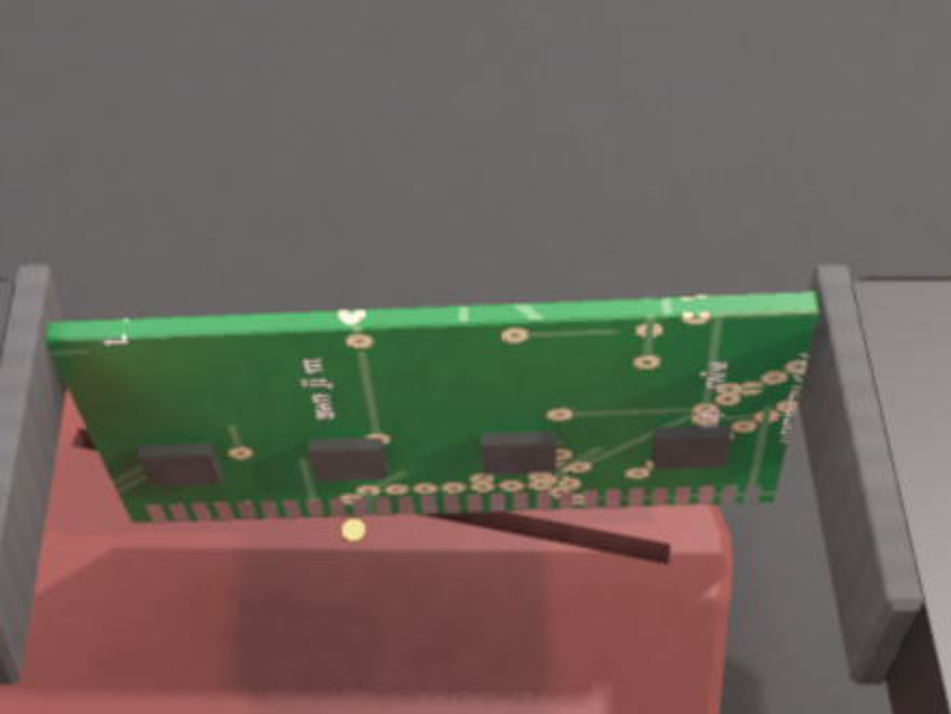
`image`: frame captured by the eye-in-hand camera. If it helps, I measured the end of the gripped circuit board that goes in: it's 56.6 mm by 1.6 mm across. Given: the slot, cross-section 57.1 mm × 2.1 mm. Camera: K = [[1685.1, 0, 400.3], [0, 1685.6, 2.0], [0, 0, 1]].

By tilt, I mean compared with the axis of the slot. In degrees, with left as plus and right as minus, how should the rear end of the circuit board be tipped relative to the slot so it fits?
-3°
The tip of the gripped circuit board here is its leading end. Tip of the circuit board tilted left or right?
Right
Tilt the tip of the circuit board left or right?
Left
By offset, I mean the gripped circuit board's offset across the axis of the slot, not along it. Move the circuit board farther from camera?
Yes
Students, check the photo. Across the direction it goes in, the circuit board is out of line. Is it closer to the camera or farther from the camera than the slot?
Closer
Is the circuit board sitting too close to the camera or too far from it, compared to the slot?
Too close
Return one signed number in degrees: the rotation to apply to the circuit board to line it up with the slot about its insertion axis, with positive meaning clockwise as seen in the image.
12
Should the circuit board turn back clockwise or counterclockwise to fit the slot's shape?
clockwise
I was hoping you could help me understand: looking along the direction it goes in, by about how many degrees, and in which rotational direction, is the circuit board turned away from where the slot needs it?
12° counterclockwise
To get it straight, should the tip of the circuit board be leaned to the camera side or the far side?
Lean it 4° to the camera side.
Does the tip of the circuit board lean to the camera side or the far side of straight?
It leans to the far side, by 4°.
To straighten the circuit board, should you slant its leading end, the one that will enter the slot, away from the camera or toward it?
toward
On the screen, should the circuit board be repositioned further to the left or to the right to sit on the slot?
It should be repositioned further to the left.
